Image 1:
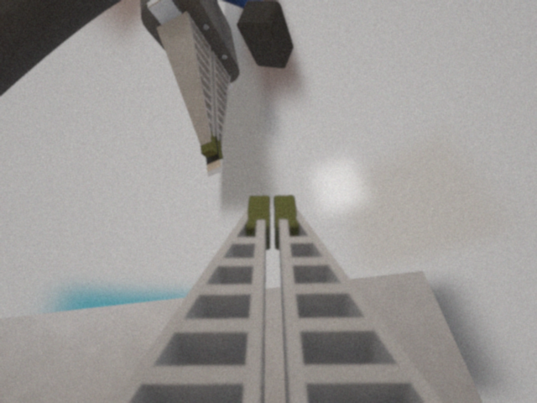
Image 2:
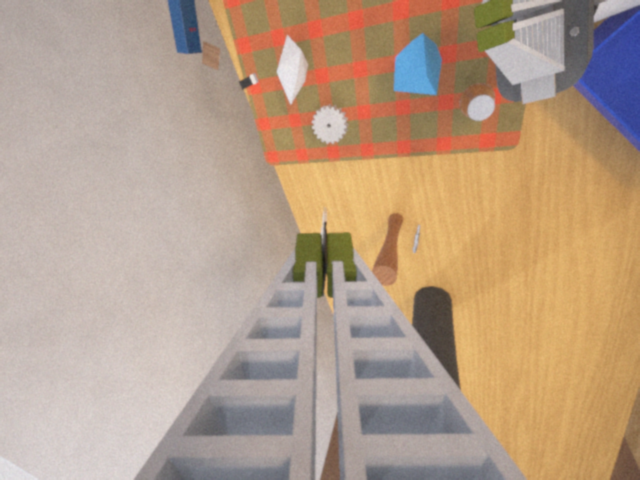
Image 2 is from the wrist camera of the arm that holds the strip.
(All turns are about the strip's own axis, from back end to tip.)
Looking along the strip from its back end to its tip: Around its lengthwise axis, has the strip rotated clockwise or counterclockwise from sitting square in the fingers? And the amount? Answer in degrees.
6° clockwise
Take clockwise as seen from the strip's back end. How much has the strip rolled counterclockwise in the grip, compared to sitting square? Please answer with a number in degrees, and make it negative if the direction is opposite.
-6
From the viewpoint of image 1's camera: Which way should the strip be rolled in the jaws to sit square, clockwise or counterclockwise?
clockwise
